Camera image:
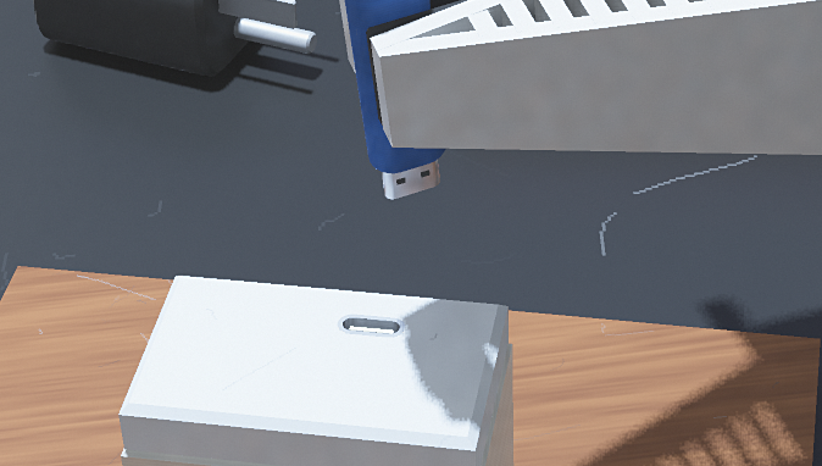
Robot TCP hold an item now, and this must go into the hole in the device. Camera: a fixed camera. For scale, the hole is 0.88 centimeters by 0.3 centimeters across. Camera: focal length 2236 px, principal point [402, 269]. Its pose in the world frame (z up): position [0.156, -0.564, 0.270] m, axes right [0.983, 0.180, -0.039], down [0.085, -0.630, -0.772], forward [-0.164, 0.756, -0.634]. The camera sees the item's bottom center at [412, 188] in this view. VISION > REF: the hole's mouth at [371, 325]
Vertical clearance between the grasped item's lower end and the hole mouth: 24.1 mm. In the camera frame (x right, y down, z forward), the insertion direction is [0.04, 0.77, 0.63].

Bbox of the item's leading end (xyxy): [384, 176, 440, 200]
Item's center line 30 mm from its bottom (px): [391, 29]
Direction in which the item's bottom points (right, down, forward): [0.10, 0.68, 0.72]
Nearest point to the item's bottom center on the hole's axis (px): [363, 198]
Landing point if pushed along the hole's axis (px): [418, 315]

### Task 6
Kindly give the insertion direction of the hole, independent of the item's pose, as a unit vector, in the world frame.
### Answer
[0.00, 0.00, -1.00]

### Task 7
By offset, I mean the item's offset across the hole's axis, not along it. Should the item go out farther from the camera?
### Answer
No

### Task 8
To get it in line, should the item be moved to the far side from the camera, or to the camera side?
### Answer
To the camera side, 1.7 mm.

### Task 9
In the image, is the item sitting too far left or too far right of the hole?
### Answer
Right

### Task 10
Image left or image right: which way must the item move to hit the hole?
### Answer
Image left

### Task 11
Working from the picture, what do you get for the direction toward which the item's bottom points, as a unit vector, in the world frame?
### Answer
[0.04, 0.13, -0.99]

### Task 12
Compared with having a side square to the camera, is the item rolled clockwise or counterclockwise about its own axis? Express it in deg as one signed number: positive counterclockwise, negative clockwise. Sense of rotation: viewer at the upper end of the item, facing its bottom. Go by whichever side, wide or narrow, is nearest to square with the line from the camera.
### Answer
13

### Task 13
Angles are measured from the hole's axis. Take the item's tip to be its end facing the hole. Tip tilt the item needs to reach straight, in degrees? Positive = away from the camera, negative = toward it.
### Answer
-7°

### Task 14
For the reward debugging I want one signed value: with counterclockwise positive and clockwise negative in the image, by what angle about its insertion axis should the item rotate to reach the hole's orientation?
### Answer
-29°

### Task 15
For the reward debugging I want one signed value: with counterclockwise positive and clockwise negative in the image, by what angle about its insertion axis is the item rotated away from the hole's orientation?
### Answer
29°

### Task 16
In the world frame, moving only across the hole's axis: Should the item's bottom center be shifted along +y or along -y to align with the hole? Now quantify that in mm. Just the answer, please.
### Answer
-y, 3.3 mm

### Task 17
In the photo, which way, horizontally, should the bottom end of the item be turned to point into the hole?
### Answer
Left

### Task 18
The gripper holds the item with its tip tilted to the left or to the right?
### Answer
The tip is tilted to the right.
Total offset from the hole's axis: 7.3 mm
